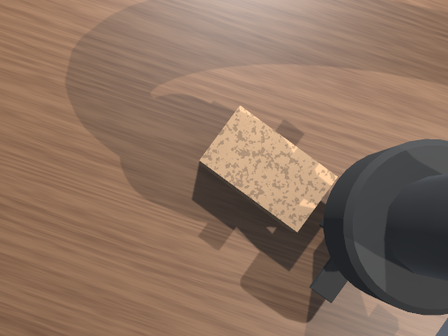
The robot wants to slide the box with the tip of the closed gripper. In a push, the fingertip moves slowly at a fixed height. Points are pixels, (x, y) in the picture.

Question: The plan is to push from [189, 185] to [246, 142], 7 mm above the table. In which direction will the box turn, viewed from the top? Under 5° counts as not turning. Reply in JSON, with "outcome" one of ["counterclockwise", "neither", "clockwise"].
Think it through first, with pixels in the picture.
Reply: In the picture, it goes mostly right.
The center of mass is at [266, 170].
The push's line passes above the center of mass.
Pushing right, above the center of mass, turns it clockwise.
Answer: {"outcome": "clockwise"}
